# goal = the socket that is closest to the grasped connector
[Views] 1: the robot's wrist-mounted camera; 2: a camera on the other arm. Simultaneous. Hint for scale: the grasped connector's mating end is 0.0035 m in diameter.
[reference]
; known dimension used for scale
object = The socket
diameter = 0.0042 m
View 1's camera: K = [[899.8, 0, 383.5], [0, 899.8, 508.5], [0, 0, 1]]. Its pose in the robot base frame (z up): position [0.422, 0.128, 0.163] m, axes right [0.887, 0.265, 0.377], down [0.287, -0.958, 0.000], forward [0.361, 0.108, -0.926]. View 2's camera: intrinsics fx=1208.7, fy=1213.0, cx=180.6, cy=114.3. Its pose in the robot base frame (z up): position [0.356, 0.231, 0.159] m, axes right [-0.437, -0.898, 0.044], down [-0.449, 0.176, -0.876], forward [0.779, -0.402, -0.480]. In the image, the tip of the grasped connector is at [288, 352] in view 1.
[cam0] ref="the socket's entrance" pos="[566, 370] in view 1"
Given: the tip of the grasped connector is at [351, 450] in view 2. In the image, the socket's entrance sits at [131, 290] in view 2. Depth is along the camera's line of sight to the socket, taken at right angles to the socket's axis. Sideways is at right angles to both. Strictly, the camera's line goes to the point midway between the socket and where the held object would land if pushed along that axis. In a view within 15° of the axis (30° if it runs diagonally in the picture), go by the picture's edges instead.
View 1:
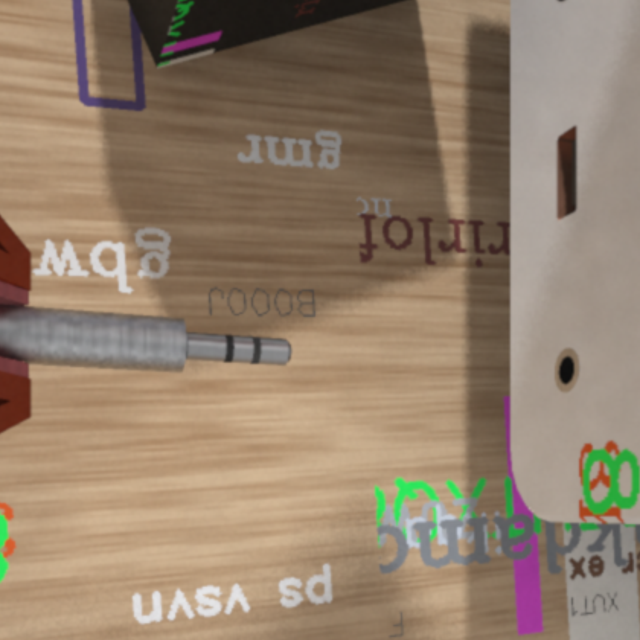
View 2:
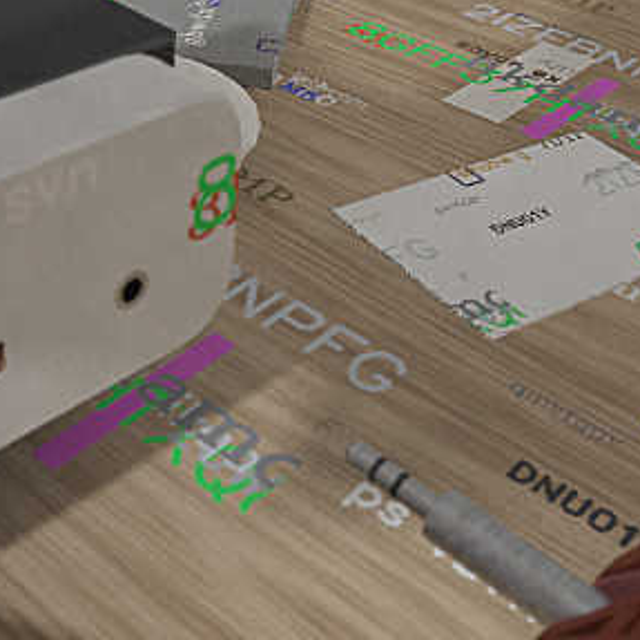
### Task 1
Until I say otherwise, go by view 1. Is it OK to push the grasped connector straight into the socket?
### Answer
Yes. It's lined up and straight, so guide it straight in.
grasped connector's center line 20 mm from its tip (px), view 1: [132, 342]
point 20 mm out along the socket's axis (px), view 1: [446, 362]
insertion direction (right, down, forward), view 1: [0.93, 0.00, 0.38]
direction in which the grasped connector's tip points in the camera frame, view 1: [0.92, 0.00, 0.38]
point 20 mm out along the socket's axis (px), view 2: [224, 357]
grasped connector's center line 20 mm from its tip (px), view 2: [481, 544]
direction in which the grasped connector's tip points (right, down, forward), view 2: [-0.68, -0.38, 0.63]
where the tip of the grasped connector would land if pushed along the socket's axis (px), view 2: [132, 291]
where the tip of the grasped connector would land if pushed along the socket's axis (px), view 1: [566, 371]
